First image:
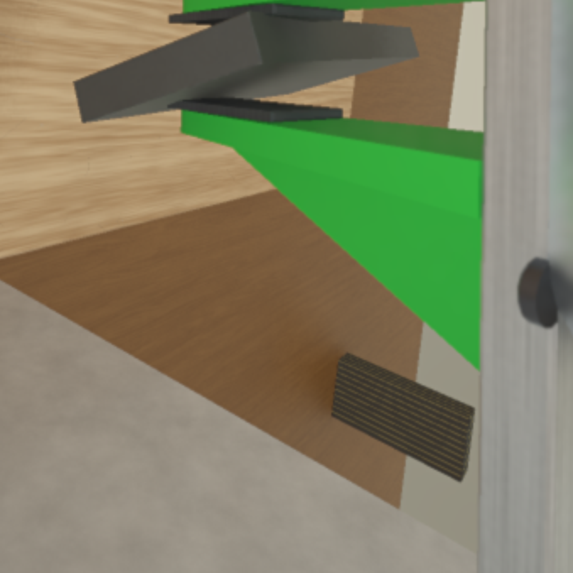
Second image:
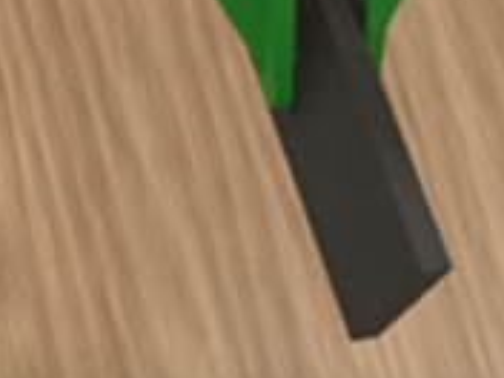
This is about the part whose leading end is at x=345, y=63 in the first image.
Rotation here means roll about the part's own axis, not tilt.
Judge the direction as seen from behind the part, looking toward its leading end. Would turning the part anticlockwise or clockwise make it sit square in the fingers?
Clockwise
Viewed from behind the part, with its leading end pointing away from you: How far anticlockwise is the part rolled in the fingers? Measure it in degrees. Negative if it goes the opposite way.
17
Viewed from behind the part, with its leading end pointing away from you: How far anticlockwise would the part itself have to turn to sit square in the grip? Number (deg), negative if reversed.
-17
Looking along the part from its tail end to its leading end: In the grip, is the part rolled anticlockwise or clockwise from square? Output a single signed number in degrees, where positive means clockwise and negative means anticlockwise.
-17
